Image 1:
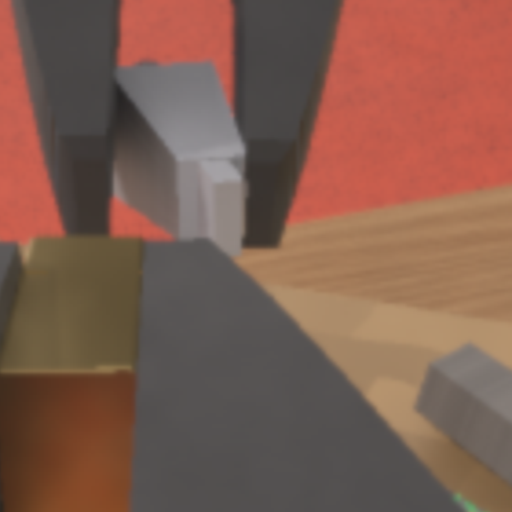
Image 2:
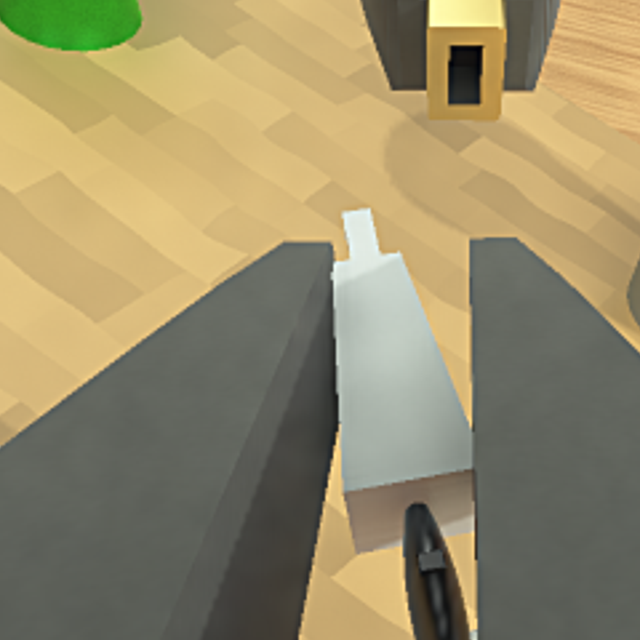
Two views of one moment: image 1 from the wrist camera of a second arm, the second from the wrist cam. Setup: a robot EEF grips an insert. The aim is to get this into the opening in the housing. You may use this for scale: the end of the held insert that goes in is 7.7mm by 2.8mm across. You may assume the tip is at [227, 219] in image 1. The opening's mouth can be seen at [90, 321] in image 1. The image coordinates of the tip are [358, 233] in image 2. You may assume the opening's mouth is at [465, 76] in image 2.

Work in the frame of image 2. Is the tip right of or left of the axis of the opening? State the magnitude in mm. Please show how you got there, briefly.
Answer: Tip at [358, 233], opening at [465, 76]
Gap along the axis ≈ 23.5 mm
Pushed straight in, it lands at [365, 73]
Its miss has a component of 100.0 px left
Scale that way ≈ 8.6 px/mm
Offset = 100.0 / 8.6 = 11.6 mm
So: Left, 11.6 mm
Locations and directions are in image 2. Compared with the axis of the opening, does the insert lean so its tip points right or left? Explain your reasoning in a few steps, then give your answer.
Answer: Tip at [358, 233]
30 mm back along its center line: [411, 489]
If it were straight, that would be at [347, 497]
The difference has a component of 64.3 px right
At about 11.07 px/mm, that's 64.3 / 11.07 = 5.8 mm
Its tail end leans asin(5.8 / 30) = 11° that way, so its tip points left
So: Left
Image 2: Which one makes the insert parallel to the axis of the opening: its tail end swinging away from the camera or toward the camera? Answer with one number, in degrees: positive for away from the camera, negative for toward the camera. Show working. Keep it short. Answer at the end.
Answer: If it were straight, the insert would be seen about 51° from end-on
It's seen about 50° from end-on
Its tail end leans 51 - 50 = 1° toward the camera, so its tip points away from the camera
So: 1
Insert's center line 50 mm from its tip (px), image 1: [134, 91]
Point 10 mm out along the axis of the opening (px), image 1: [96, 276]
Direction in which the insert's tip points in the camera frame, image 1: [0.20, 0.50, -0.85]
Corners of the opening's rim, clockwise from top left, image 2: [448, 45], [483, 45], [480, 105], [448, 104]
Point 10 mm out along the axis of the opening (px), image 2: [466, 140]
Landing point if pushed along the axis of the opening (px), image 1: [239, 315]
